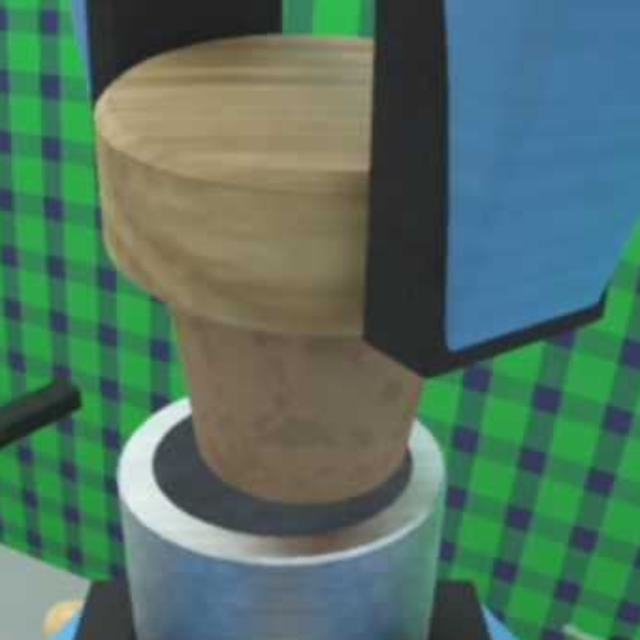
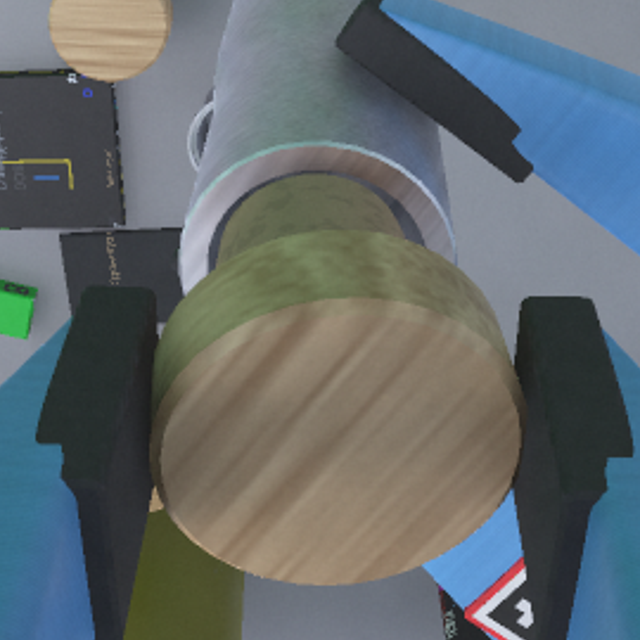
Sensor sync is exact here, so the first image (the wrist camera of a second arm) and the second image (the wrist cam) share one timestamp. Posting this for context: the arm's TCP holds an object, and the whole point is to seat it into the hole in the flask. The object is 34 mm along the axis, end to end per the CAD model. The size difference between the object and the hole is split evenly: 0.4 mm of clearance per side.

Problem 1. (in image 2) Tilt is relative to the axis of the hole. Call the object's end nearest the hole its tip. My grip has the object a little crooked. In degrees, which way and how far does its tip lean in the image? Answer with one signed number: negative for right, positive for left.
6.5°
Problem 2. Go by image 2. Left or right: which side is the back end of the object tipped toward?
Right
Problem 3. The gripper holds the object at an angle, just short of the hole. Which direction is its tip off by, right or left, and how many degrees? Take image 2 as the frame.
Left, 6.5 degrees
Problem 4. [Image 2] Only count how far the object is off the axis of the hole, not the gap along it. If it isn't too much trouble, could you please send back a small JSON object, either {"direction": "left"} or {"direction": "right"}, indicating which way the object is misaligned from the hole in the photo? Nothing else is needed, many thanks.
{"direction": "left"}
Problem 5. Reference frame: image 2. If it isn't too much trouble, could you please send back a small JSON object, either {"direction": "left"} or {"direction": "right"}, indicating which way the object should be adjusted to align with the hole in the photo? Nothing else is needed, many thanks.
{"direction": "right"}
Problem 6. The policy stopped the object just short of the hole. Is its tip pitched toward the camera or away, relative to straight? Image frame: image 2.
Its tip is pitched toward the camera.
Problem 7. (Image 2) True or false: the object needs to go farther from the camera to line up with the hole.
True
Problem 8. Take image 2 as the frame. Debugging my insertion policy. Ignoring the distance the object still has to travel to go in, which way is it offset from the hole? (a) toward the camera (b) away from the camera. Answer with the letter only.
a
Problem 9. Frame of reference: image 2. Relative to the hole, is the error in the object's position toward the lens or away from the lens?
Toward the lens
